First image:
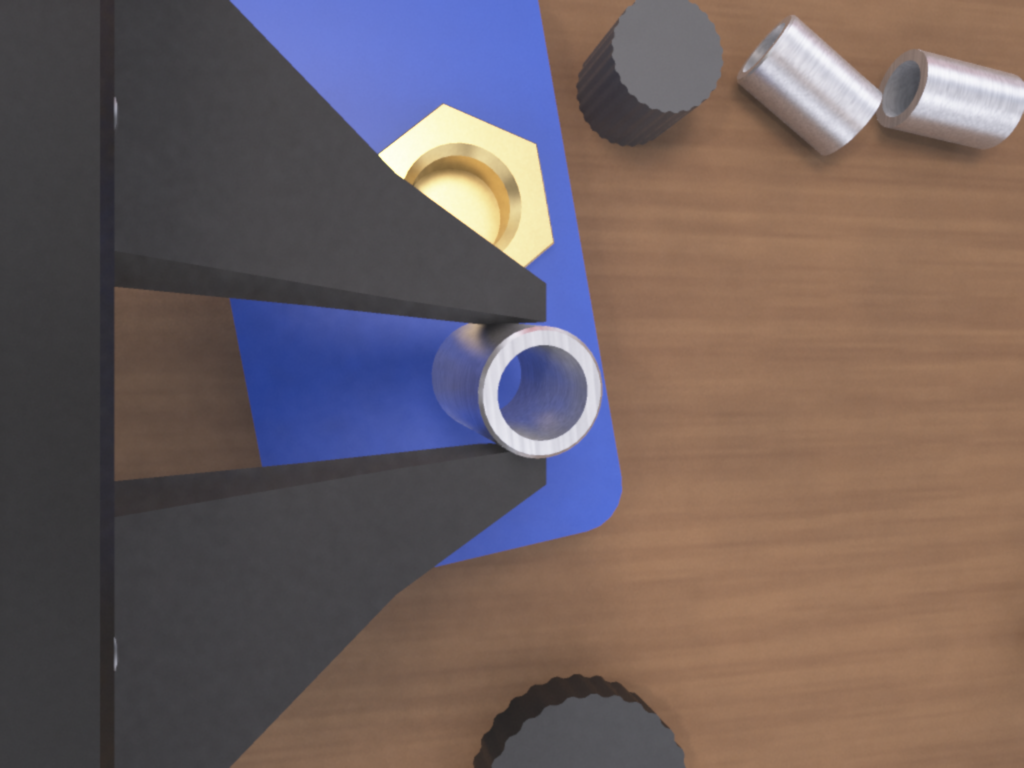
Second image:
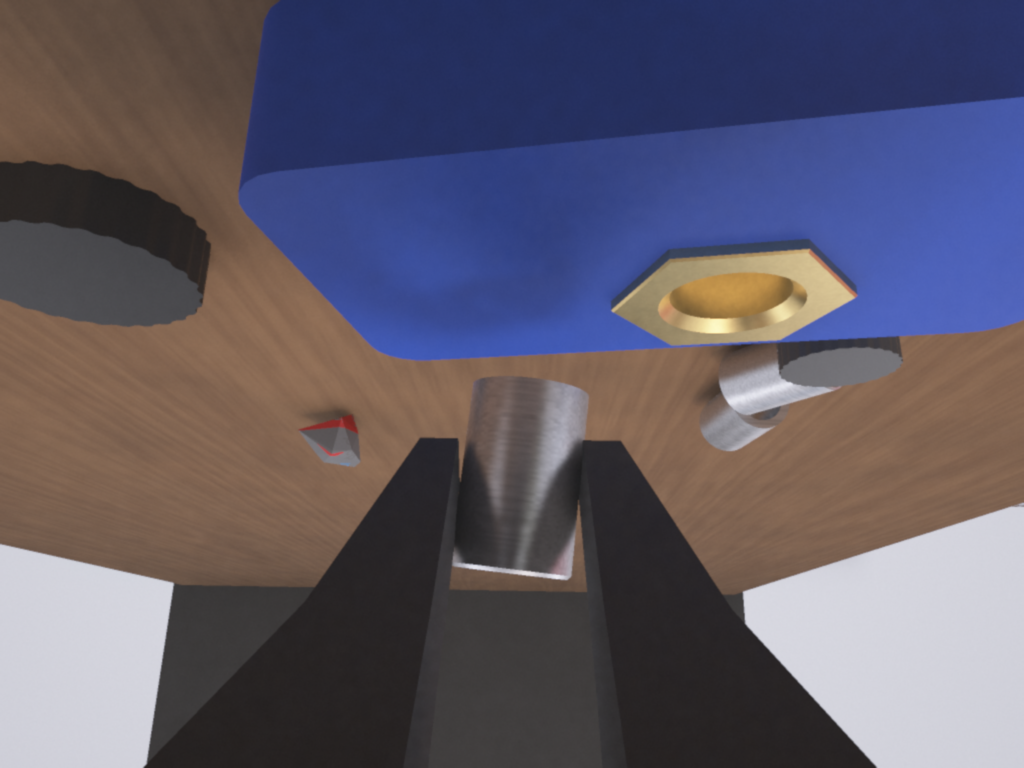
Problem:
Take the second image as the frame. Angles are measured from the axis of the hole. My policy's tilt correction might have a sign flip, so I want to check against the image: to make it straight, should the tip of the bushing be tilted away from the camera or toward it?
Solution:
The tip should be tilted away from the camera.
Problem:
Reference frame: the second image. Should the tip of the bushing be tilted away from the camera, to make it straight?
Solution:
Yes
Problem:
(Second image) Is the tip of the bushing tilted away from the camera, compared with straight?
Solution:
No
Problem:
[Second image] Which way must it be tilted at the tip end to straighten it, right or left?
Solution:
left
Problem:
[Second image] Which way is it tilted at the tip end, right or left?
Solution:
right
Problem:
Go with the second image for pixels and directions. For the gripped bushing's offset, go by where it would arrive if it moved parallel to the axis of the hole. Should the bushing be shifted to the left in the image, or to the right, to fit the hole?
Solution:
It should be shifted to the right.
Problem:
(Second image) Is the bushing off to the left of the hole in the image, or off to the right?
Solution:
It's off to the left.
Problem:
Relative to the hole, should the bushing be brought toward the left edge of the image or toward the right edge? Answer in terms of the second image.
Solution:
It should be brought toward the right edge.
